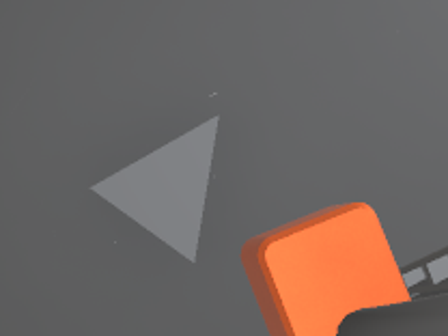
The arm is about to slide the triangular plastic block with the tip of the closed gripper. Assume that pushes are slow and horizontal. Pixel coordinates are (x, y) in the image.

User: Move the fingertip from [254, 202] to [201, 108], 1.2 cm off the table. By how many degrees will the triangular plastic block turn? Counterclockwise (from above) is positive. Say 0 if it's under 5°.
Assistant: 15
